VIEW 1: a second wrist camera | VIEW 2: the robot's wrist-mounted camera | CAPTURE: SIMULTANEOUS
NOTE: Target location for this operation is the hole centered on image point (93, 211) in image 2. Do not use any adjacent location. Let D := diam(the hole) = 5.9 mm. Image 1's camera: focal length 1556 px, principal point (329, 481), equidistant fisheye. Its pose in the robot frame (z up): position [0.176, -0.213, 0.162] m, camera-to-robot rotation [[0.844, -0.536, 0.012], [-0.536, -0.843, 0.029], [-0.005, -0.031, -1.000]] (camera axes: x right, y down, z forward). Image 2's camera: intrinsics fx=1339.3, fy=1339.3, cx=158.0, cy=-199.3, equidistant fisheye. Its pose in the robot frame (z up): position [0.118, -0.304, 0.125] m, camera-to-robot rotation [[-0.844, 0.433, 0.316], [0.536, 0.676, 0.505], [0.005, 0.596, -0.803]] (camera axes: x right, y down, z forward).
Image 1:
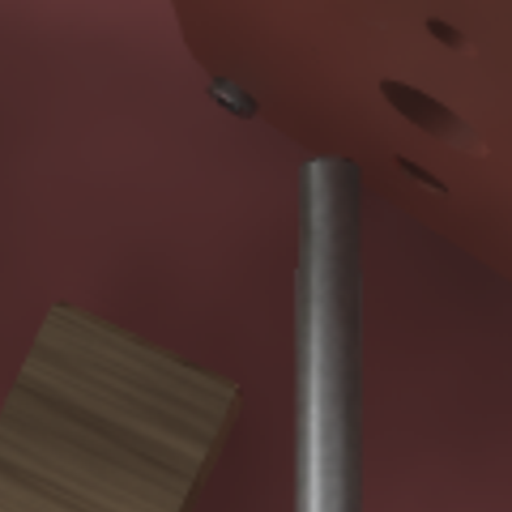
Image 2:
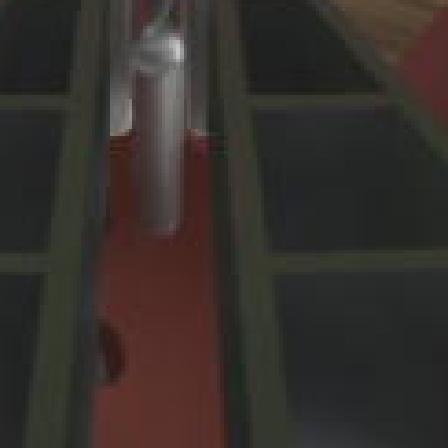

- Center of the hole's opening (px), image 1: (419, 176)
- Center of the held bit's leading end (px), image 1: (329, 163)
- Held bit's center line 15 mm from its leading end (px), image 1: (329, 325)
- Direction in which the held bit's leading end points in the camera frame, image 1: [0.00, -0.99, 0.10]
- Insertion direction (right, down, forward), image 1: [0.55, -0.83, 0.02]
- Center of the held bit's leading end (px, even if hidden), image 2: (158, 220)
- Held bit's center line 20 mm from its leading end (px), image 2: (158, 131)
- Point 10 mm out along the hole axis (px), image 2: (136, 172)
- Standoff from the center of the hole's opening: 3.7 mm
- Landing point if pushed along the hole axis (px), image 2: (142, 234)
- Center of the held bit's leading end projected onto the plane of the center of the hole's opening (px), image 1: (351, 131)
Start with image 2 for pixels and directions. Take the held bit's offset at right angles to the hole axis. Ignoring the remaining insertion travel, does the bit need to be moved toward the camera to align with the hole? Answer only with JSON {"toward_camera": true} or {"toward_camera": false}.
{"toward_camera": true}
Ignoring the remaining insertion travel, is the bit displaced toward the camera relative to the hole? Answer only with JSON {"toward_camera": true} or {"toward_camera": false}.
{"toward_camera": false}
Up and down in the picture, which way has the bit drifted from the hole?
Down
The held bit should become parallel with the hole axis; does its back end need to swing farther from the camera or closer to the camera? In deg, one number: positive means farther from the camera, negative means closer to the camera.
25
